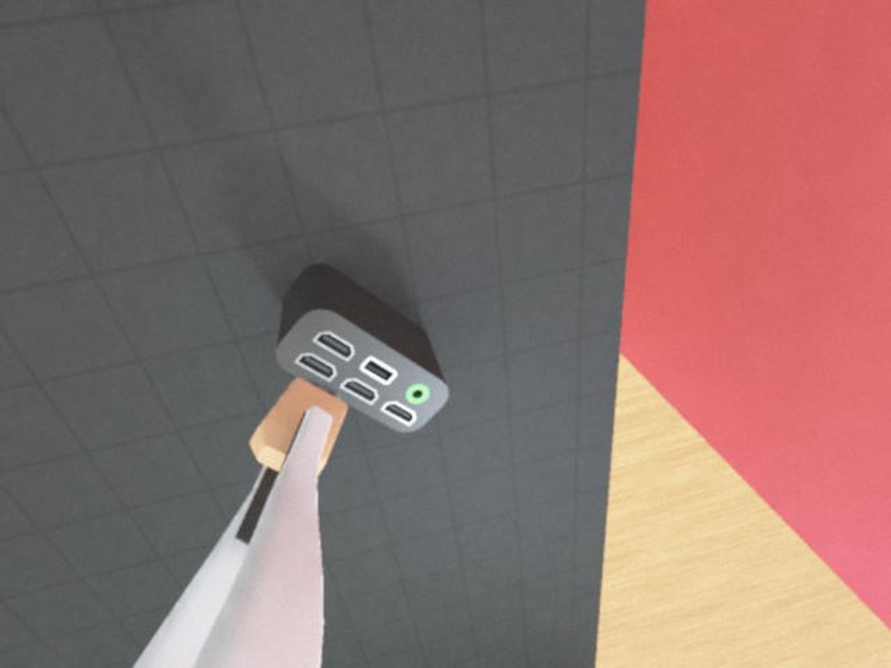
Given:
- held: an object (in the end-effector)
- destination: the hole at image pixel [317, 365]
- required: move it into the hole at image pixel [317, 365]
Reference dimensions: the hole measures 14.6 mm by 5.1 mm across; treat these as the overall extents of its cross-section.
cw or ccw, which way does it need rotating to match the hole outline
cw
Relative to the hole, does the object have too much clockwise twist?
No.
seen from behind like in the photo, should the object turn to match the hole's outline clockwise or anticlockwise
clockwise
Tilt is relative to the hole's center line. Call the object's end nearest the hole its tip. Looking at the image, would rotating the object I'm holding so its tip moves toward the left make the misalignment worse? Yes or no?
No
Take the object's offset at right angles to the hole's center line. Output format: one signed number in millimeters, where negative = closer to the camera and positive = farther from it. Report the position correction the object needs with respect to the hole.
4
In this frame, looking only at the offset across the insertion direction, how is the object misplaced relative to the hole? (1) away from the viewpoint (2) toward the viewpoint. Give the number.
2
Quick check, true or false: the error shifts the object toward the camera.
True
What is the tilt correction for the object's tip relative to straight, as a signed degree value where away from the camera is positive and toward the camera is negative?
-14°
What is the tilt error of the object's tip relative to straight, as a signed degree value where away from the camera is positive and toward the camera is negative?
+14°
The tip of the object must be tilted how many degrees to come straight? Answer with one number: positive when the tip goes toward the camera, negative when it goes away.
+14°
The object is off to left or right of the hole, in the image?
Right
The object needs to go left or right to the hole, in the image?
Left
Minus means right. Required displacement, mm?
2 mm
